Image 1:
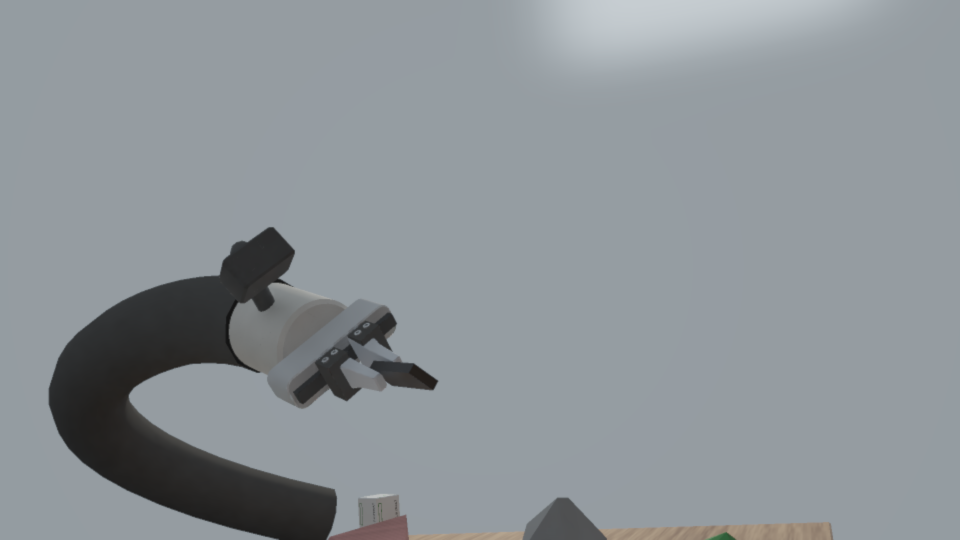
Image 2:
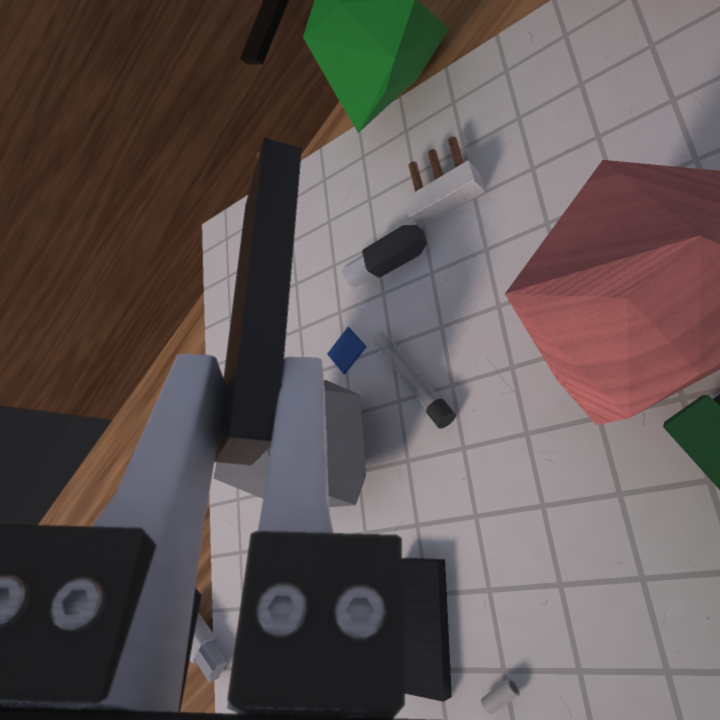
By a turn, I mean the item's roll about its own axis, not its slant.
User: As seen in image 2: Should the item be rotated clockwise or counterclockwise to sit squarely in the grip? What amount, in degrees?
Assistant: Counterclockwise, 20°
